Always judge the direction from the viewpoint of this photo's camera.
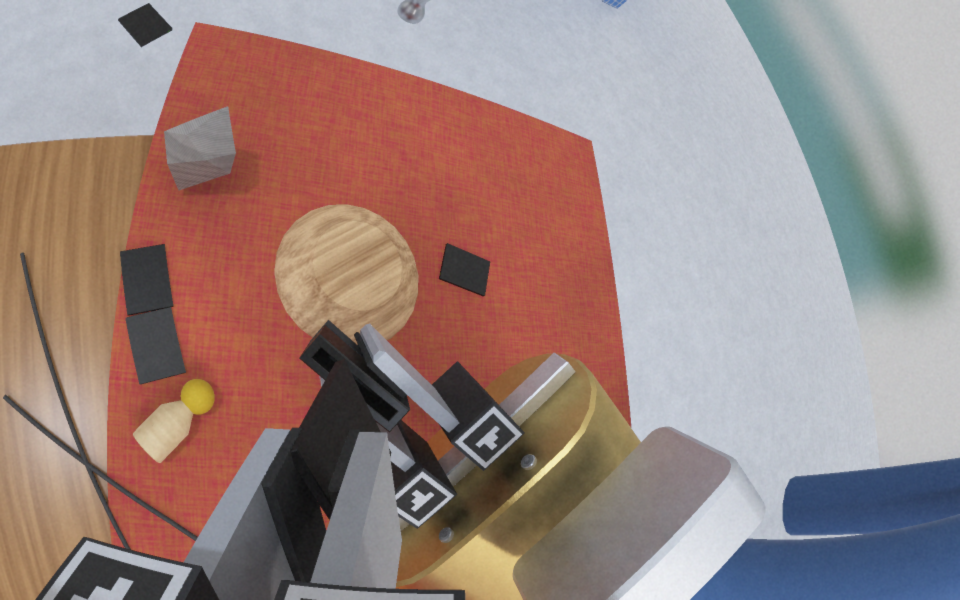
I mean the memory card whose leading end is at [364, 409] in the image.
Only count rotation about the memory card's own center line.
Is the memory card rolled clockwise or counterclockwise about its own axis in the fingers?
Counterclockwise

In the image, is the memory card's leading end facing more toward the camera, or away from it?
Away

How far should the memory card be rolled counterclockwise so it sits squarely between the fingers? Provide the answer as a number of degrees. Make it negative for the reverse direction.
-18.3
